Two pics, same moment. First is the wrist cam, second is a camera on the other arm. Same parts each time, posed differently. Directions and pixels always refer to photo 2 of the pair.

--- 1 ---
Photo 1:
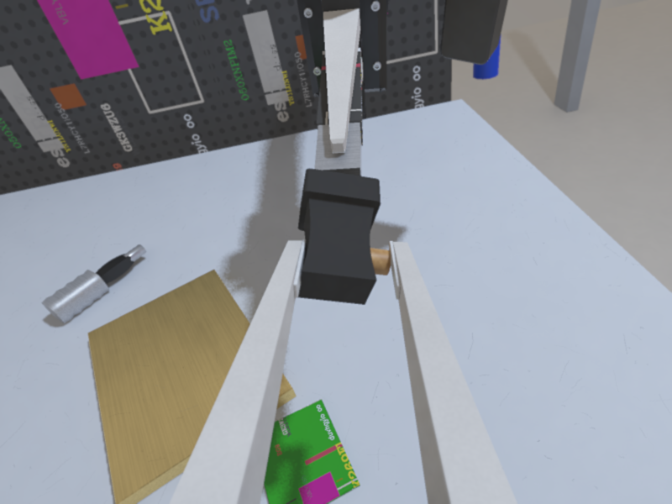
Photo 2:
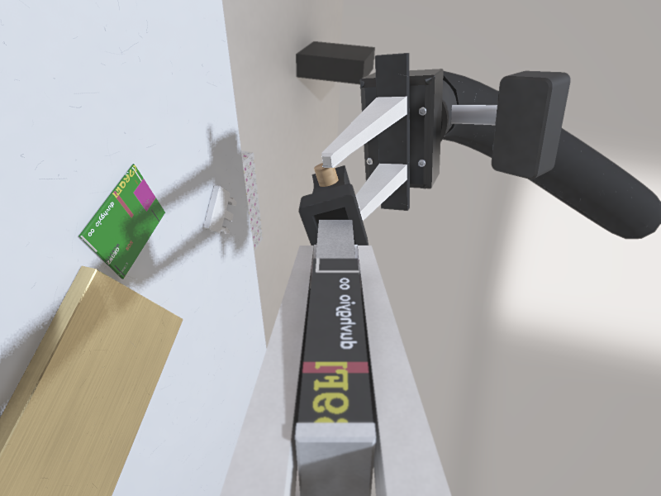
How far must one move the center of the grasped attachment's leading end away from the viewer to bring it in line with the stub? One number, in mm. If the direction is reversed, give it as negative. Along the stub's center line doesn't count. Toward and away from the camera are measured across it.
0.0

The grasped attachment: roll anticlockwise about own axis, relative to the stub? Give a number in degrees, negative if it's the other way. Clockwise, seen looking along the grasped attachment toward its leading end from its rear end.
-16

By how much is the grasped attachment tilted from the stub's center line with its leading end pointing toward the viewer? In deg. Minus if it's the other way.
0

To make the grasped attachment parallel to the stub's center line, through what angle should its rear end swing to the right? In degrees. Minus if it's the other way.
0

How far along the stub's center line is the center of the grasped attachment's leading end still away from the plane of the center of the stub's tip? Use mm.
7.4 mm

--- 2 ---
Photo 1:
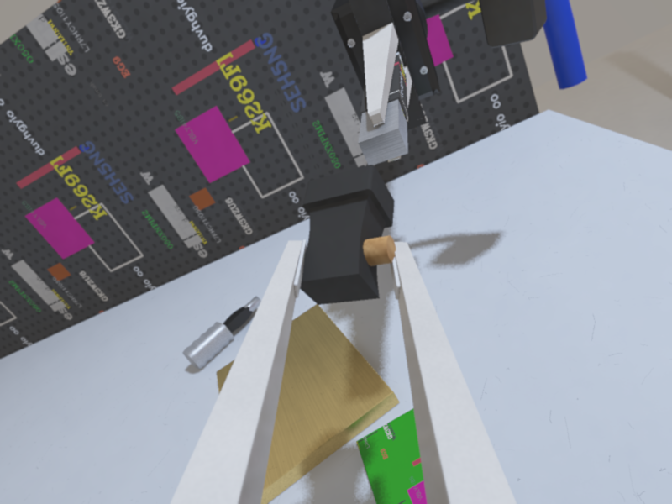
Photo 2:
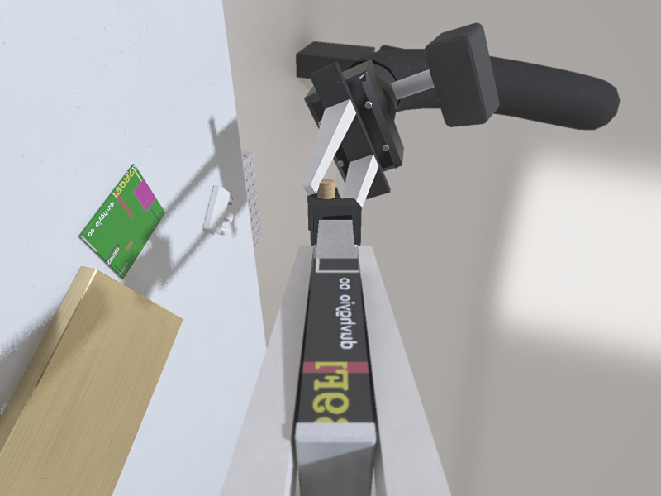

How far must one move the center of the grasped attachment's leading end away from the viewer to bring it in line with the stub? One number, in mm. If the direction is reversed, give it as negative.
-12.4

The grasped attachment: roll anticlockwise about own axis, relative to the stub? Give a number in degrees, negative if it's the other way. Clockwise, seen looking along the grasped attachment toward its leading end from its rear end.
1

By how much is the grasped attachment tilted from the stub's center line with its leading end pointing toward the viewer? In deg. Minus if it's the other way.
7

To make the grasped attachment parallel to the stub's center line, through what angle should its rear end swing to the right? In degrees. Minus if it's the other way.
11

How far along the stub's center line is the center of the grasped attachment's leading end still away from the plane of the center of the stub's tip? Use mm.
28.2 mm

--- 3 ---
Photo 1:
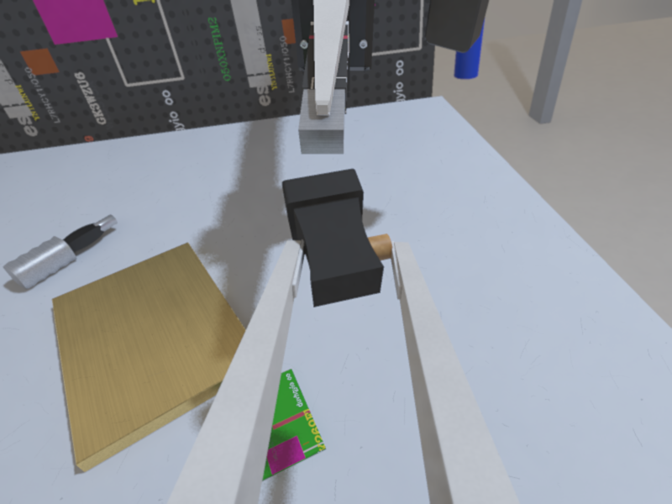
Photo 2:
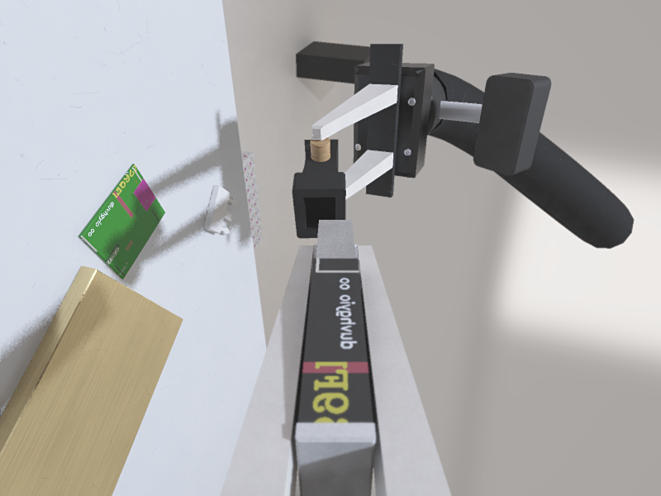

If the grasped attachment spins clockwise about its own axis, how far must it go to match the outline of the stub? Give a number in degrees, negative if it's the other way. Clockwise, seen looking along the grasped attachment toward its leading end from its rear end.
-1

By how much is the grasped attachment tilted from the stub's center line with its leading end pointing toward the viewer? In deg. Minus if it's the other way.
-15

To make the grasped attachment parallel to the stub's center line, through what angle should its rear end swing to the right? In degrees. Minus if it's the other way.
1

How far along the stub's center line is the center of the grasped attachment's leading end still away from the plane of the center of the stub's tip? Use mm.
23.9 mm

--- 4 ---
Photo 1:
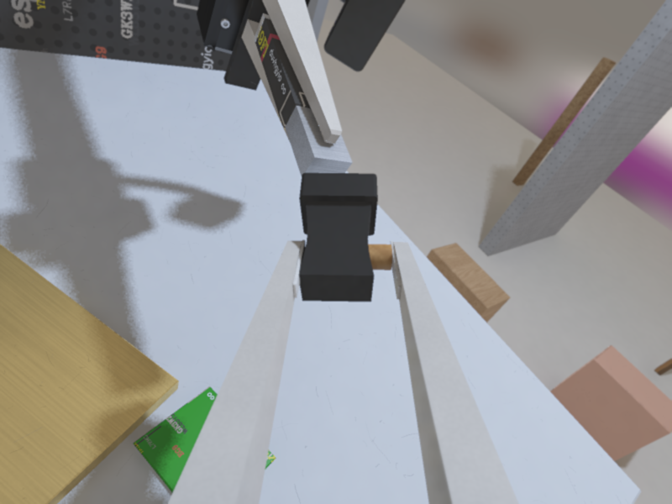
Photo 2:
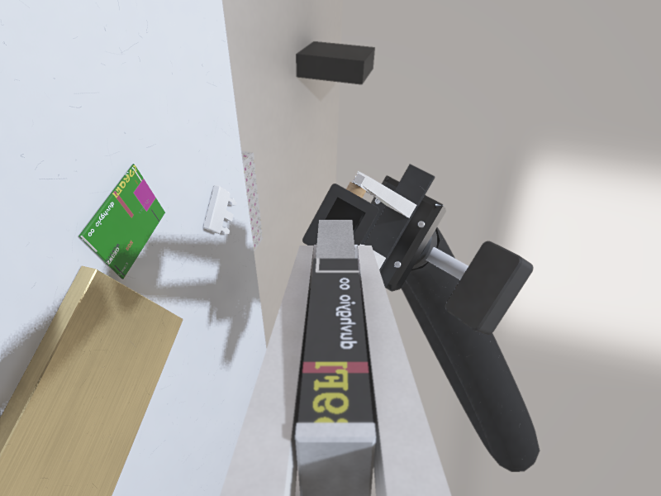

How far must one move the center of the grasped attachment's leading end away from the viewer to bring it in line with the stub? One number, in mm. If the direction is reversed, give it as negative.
-0.1

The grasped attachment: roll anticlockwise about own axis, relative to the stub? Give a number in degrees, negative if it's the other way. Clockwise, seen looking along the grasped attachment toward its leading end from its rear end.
29

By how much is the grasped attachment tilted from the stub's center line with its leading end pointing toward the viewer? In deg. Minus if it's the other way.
21

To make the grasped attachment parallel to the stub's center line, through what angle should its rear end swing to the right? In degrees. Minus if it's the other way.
0

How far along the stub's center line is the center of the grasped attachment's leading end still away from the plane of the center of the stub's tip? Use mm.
14.2 mm

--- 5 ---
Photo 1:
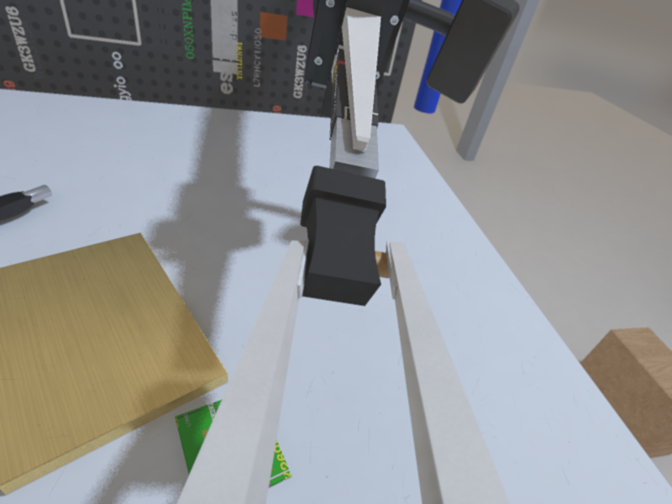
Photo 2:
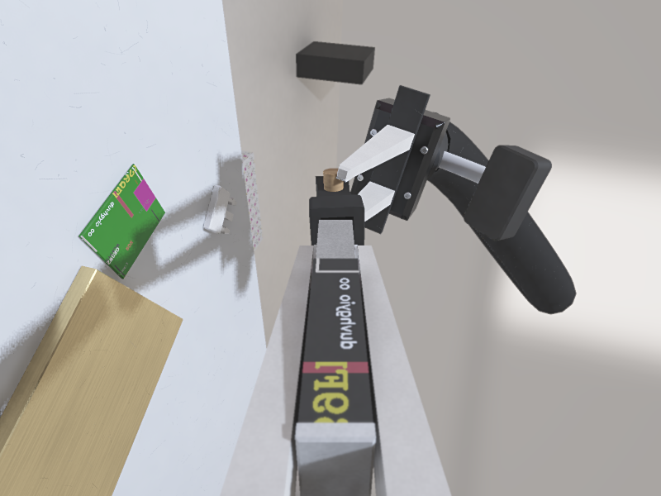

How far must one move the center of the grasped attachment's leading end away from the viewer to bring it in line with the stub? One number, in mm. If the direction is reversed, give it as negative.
-4.6

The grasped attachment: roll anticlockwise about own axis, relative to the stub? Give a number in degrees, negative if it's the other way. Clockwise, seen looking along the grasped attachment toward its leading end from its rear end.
-2

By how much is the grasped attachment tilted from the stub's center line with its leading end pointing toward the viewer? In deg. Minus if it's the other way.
0

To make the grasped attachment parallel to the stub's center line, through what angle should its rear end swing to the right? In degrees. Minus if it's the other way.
3

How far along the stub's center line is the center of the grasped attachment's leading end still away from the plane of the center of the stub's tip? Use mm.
11.0 mm
